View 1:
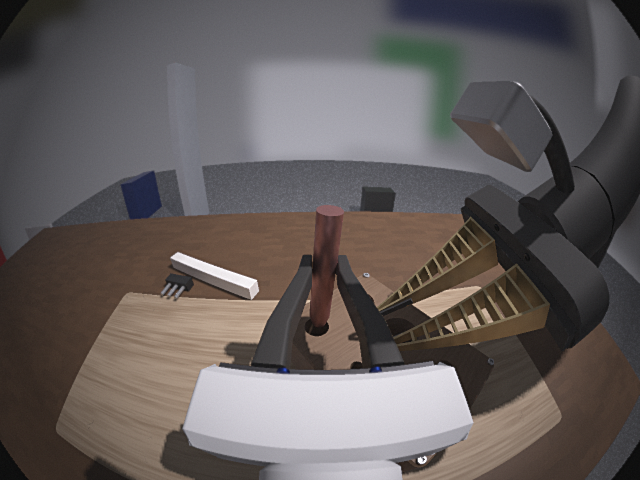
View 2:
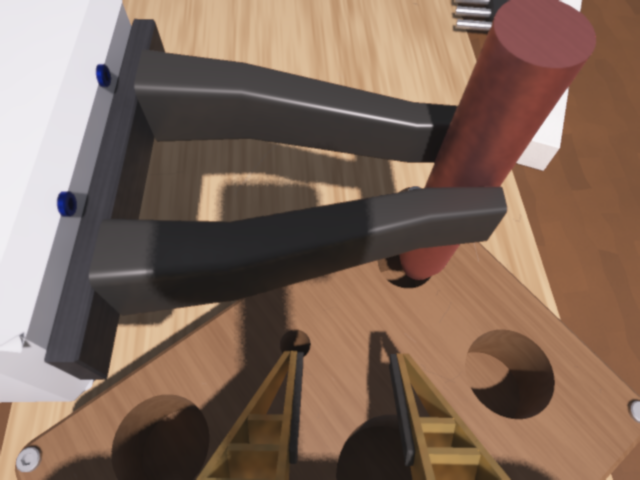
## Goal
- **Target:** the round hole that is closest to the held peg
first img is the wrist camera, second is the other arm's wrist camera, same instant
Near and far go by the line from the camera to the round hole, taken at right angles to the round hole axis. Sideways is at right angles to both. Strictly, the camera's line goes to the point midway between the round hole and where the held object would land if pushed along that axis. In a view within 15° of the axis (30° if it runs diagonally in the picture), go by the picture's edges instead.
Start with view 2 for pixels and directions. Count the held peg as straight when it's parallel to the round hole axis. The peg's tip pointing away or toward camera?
away
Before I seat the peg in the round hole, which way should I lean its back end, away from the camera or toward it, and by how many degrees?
Away from the camera, by 3 degrees.
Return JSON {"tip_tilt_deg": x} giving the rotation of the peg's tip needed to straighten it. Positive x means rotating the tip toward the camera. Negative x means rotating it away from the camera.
{"tip_tilt_deg": 3}
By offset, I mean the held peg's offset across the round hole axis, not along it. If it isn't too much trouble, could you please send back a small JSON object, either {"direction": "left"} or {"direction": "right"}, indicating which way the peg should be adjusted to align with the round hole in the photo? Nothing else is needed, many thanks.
{"direction": "left"}
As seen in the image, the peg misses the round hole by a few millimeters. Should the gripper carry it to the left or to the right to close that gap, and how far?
To the left, 4.0 mm
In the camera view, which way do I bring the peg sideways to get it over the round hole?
To the left
